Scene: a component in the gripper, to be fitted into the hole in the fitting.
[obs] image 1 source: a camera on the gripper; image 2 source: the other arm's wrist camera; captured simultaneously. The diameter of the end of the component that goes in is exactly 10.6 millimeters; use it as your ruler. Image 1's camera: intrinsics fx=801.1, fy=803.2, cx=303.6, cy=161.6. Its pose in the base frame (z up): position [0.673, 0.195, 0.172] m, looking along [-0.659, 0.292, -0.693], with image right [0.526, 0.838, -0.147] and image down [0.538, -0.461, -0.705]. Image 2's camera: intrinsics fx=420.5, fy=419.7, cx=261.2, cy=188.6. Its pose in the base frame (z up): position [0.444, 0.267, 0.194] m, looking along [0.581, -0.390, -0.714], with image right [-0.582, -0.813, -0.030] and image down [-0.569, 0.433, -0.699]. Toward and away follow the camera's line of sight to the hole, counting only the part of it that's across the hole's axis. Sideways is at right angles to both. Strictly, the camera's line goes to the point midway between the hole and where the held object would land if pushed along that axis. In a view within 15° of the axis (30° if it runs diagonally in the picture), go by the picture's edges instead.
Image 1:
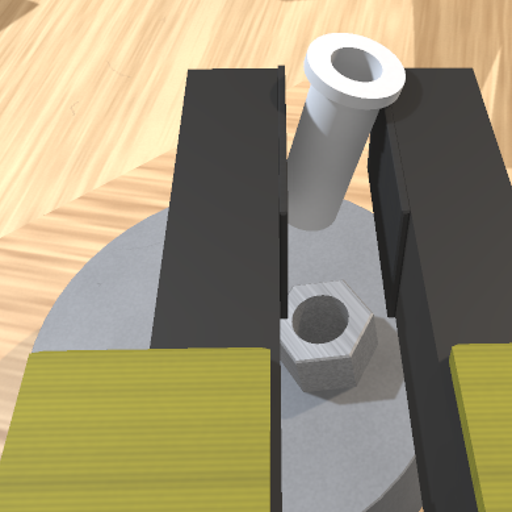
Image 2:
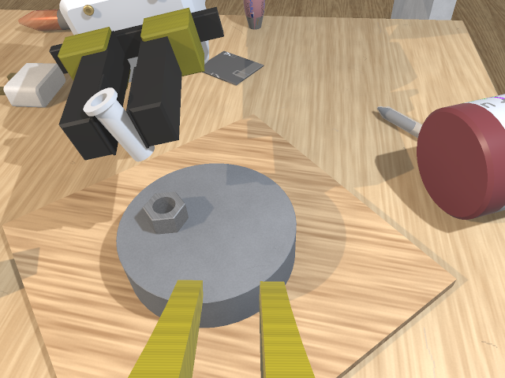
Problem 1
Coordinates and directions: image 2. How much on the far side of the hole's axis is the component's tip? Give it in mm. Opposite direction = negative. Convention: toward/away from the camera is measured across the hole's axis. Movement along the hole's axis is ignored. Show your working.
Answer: Image 2: tip at (144, 152), hole at (163, 205)
Image 1: tip at (306, 206), hole at (320, 318)
Let g be the gap along the axis, d the offset away from image 2's camera, and s the offset to the right in image 2
s ≈ -1.8 mm
In image 2 it looks 24.5 mm out along the axis: 0.7 g + 0.71 d = 24.5
In image 1 it looks 18.3 mm out along the axis: 0.57 g - 0.81 d - 0.11 s = 18.3
Solving: g = 33.6 mm, d = 1.3 mm
=> +1.3
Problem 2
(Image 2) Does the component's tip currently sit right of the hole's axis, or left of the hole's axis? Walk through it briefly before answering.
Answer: Tip at (144, 152), hole at (163, 205)
Gap along the axis ≈ 33.6 mm
Pushed straight in, it lands at (159, 204)
Its miss has a component of 3.6 px left
Scale that way ≈ 2.08 px/mm
Offset = 3.6 / 2.08 = 1.7 mm
=> left
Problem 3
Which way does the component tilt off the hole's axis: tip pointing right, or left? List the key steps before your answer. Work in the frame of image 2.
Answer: Tip at (144, 152)
30 mm back along its center line: (99, 100)
If it were straight, that would be at (126, 93)
The difference has a component of 28.5 px left
At about 2.67 px/mm, that's 28.5 / 2.67 = 10.7 mm
Its top leans asin(10.7 / 30) = 21° that way, so its tip points right
=> right
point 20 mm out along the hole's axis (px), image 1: (305, 254)
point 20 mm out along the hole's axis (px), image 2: (155, 176)
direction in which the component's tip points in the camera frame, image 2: [0.40, 0.63, 0.67]
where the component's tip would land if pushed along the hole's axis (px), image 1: (331, 321)
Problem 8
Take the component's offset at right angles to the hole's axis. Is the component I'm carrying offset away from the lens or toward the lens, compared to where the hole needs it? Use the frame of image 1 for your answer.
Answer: It's offset toward the lens.
